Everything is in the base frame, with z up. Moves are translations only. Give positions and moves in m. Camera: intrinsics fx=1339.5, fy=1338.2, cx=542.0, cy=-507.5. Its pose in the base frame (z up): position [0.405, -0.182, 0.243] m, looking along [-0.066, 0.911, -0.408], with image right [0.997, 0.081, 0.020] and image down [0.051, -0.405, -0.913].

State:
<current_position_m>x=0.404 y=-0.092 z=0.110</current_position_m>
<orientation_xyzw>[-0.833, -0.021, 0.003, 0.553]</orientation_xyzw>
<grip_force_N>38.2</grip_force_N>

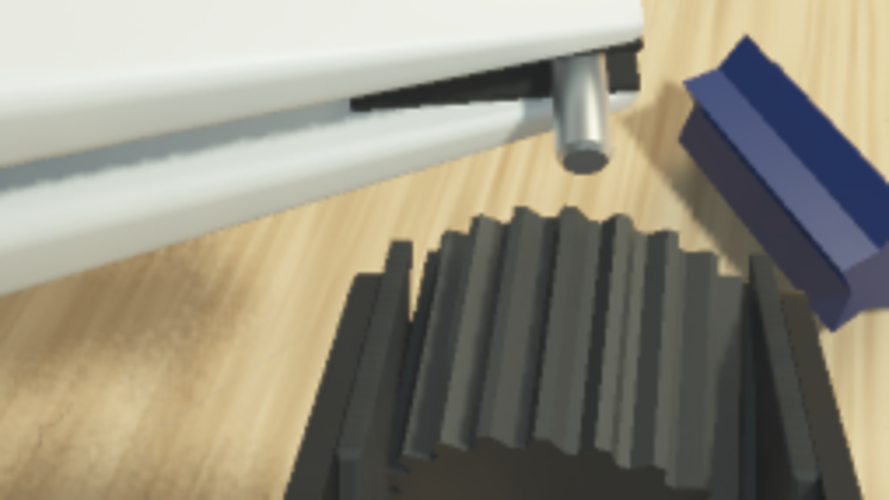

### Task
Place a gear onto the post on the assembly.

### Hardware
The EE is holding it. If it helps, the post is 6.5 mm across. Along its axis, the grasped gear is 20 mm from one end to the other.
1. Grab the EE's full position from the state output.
x=0.404 y=-0.092 z=0.110
